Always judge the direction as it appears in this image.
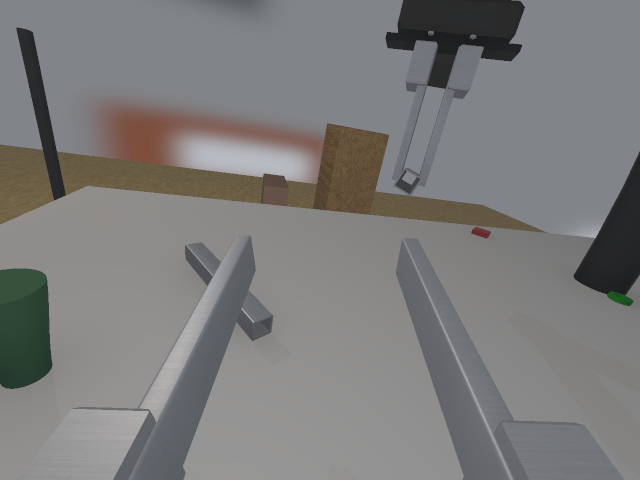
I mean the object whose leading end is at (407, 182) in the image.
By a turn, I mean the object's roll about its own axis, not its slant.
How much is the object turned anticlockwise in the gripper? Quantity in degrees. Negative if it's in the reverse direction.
-18
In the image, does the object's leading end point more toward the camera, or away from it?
Toward
